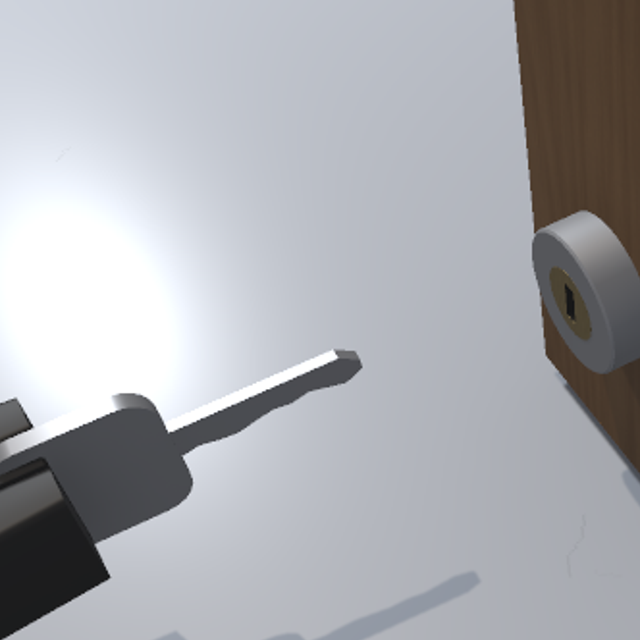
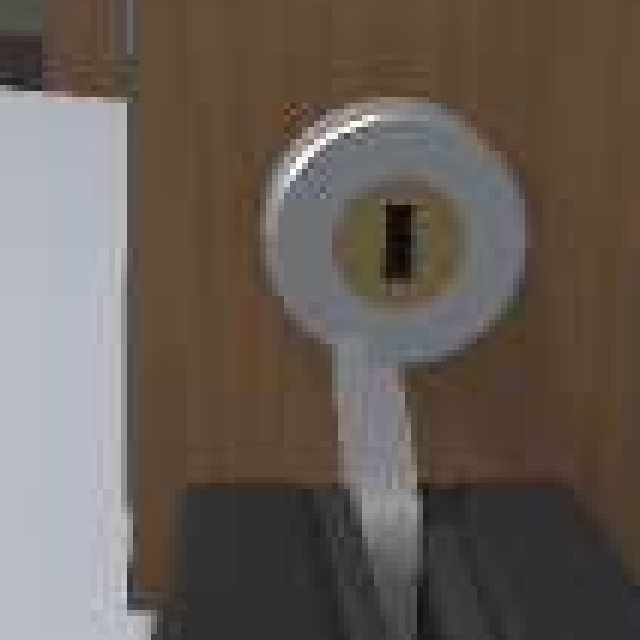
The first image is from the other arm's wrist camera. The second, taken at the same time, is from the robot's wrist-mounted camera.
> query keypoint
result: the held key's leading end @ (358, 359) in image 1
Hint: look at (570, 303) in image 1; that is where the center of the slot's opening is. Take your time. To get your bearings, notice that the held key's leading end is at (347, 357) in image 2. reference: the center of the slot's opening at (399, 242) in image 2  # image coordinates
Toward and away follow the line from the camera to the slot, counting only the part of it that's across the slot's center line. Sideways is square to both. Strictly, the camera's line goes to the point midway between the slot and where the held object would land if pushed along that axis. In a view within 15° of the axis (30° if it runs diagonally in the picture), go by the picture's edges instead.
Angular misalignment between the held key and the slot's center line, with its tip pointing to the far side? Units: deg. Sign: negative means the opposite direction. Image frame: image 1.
-3.9

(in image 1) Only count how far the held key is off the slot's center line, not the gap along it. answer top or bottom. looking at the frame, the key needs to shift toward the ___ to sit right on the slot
bottom

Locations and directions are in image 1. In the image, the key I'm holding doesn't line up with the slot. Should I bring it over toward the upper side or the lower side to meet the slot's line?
lower

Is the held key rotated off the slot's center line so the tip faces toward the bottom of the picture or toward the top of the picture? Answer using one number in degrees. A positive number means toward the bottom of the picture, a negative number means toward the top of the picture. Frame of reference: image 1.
1.0

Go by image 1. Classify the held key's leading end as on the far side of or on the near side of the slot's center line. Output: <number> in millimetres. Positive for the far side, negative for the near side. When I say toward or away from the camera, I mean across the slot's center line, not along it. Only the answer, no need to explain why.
5.3

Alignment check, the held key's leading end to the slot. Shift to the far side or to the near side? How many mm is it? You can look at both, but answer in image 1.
Near side, 5.3 mm
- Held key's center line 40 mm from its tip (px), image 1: (100, 473)
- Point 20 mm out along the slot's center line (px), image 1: (455, 357)
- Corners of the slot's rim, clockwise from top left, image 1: (564, 282), (573, 293), (575, 324), (567, 313)
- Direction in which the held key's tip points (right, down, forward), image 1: [0.87, -0.42, 0.24]
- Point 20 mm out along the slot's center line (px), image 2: (428, 307)
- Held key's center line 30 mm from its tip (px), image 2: (364, 524)
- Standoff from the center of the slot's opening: 32.2 mm
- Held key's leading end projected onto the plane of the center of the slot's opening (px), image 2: (314, 245)
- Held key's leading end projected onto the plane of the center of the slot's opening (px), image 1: (544, 273)
